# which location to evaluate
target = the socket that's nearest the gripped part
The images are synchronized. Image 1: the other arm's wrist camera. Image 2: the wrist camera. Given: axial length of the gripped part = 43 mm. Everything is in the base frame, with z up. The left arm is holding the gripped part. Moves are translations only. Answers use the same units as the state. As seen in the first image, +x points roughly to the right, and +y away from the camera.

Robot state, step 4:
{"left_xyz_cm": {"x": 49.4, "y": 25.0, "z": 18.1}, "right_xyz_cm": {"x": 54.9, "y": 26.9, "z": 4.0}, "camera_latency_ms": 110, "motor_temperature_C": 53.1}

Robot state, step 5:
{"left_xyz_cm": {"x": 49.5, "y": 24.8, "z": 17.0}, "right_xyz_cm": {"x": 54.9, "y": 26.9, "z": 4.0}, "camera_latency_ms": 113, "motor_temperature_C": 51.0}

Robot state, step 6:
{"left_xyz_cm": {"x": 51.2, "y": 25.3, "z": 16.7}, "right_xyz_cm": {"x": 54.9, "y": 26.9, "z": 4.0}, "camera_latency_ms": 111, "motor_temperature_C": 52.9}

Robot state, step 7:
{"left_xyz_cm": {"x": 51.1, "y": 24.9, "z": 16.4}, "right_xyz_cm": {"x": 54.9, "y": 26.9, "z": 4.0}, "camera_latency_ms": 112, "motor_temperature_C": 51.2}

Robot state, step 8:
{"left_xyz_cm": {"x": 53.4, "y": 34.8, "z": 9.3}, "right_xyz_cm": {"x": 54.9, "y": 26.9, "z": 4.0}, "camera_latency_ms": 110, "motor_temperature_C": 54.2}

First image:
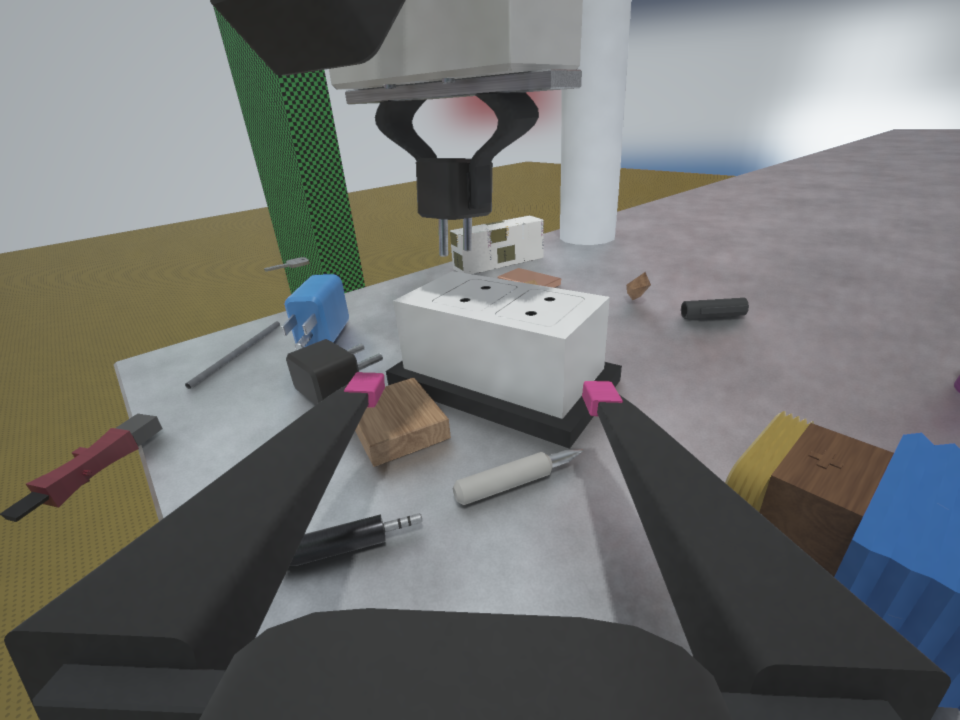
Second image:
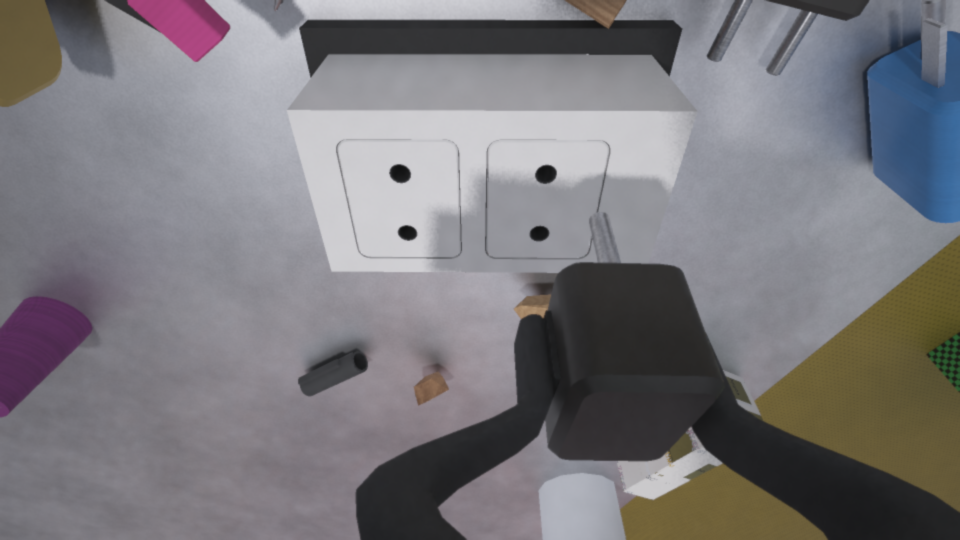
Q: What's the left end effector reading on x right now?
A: 53.4
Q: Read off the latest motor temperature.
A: 54.2 C
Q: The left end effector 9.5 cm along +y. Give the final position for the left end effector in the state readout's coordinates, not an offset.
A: {"x": 53.4, "y": 44.3, "z": 9.3}
